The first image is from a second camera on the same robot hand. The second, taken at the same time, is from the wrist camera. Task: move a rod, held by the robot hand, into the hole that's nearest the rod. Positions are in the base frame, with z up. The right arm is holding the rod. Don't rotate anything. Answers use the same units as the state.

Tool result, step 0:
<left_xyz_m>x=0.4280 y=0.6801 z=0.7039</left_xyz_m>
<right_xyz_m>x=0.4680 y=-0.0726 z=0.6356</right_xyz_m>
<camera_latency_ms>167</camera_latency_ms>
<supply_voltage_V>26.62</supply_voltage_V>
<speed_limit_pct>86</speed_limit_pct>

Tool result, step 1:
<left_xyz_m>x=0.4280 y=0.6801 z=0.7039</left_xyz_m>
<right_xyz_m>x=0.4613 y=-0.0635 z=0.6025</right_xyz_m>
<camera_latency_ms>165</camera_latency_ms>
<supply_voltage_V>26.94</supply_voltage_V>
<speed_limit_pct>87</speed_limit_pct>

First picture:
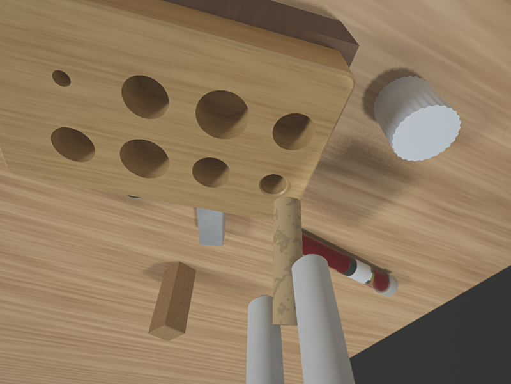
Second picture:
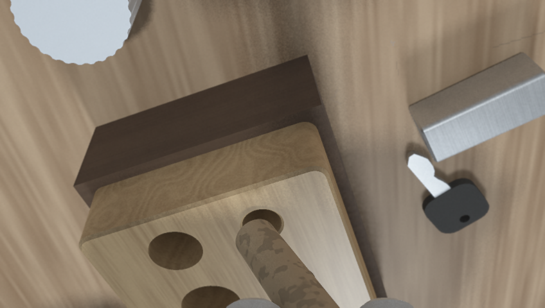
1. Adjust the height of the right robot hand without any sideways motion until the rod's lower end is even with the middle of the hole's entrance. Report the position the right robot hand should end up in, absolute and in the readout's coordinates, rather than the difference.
x=0.4613 y=-0.0635 z=0.5940
